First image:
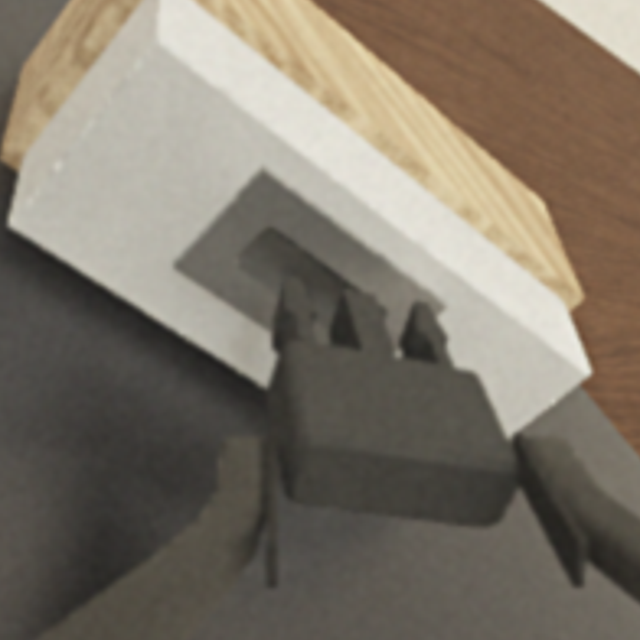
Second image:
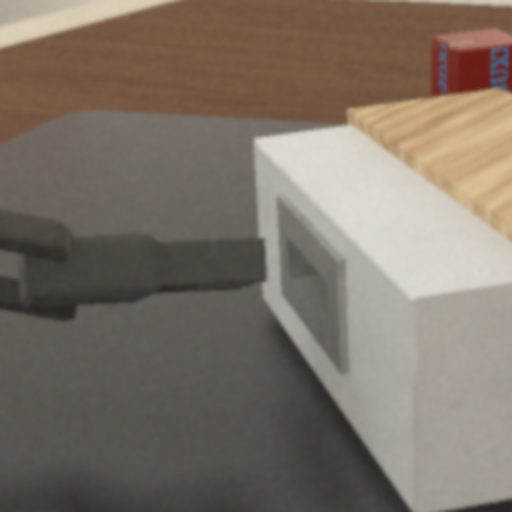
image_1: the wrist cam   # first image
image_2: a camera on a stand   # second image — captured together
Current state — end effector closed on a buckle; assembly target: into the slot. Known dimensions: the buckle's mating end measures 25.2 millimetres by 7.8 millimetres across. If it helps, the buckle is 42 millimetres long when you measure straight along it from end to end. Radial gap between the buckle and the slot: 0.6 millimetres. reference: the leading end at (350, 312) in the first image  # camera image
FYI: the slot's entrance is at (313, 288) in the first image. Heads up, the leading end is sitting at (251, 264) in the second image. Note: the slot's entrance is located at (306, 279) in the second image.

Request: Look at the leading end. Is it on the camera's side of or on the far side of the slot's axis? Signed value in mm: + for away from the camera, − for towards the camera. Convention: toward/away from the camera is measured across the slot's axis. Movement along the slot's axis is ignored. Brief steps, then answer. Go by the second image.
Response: The second image: leading end at (251, 264), slot at (306, 279)
The first image: leading end at (350, 312), slot at (313, 288)
Let g be the gap along the axis, d the offset away from the second image's camera, and s the offset downward in the second image
s ≈ -4.3 mm
In the second image it looks 9.6 mm out along the axis: 0.97 g + 0.25 d = 9.6
In the first image it looks 5.1 mm across the axis (right is positive): -0.9 d - 0.43 s = 5.1
Solving: g = 10.8 mm, d = -3.6 mm
Final answer: -3.6
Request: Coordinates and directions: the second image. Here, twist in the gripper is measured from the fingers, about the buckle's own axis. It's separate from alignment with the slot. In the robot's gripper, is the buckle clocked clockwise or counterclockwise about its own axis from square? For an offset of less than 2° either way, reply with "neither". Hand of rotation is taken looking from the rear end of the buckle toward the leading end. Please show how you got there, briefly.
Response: Across its leading end, its midline runs from (250, 243) to (252, 285)
Square in the fingers, that would run from (249, 245) to (254, 284)
So it's rolled about 15° clockwise
Final answer: clockwise
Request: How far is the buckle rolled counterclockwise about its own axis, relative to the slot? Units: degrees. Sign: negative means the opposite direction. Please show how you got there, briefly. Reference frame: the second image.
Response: Across its leading end, its midline runs from (250, 243) to (252, 285)
Matched to the slot, that would run from (252, 244) to (250, 284)
So it's rolled about 25° counterclockwise
Final answer: 25
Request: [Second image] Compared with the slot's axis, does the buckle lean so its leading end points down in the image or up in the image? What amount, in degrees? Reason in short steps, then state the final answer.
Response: Leading end at (251, 264)
30 mm back along its center line: (90, 271)
If it were straight, that would be at (92, 289)
The difference has a component of 17.2 px up in the image
At about 5.5 px/mm, that's 17.2 / 5.5 = 3.1 mm
Its rear end leans asin(3.1 / 30) = 6° that way, so its leading end points down in the image
Final answer: 6° down
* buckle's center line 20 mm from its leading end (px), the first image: (374, 385)
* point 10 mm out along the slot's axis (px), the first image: (318, 325)
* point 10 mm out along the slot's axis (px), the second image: (255, 287)
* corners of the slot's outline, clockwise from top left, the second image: (286, 234), (327, 282), (328, 328), (288, 276)
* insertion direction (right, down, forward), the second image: [0.98, -0.15, 0.13]
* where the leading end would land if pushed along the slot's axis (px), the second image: (308, 256)
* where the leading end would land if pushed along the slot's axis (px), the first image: (344, 271)
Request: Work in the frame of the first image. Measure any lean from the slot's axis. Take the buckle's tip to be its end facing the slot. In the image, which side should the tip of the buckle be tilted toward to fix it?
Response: Right
